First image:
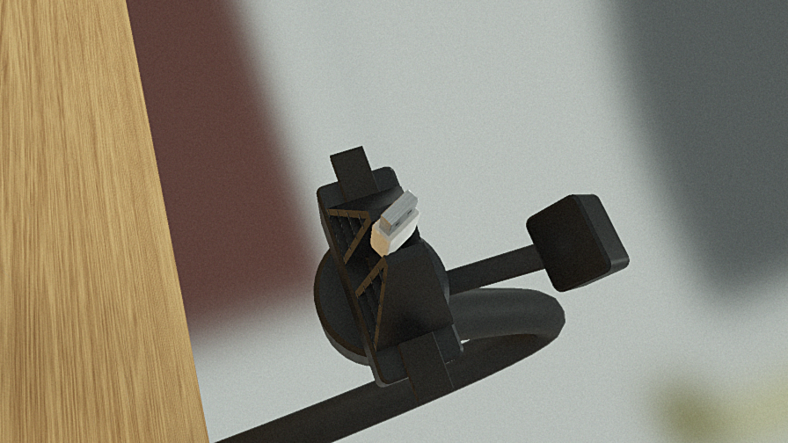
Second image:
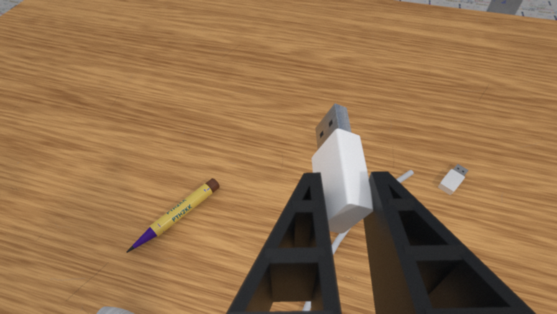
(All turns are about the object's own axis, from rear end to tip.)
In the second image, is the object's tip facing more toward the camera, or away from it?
Away
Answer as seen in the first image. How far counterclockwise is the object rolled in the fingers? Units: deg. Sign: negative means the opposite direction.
26
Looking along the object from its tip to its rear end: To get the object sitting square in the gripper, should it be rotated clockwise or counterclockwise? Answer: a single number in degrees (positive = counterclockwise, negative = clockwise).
-26
